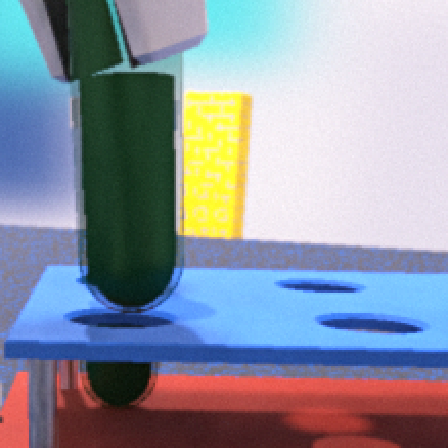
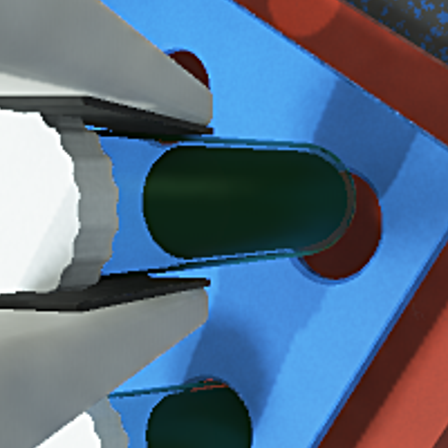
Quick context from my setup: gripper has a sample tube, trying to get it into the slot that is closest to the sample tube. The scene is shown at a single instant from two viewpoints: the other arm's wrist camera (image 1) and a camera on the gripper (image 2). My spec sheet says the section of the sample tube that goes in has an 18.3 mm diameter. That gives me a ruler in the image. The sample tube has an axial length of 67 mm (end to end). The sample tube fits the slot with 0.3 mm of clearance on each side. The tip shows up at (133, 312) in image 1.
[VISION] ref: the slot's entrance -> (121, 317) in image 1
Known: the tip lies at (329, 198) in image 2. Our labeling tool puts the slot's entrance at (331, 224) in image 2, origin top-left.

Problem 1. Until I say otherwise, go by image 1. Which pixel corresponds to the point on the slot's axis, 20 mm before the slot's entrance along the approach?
(123, 199)
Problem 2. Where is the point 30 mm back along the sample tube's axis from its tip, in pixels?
(127, 126)
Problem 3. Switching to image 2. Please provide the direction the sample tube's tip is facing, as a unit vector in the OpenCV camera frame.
[0.51, -0.02, 0.86]
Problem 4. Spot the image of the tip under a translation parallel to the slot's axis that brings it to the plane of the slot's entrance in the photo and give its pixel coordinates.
(334, 198)
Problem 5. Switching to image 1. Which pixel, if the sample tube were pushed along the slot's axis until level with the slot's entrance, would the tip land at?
(132, 321)
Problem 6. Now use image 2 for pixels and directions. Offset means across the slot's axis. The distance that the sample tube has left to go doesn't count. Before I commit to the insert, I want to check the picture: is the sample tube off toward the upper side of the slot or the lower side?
It's off toward the upper side in the picture.
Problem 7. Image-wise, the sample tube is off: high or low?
High
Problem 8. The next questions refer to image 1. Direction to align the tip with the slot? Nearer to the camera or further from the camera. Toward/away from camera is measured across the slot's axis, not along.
Further
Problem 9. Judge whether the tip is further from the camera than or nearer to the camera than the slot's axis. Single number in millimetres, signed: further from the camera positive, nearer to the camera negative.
-3.8
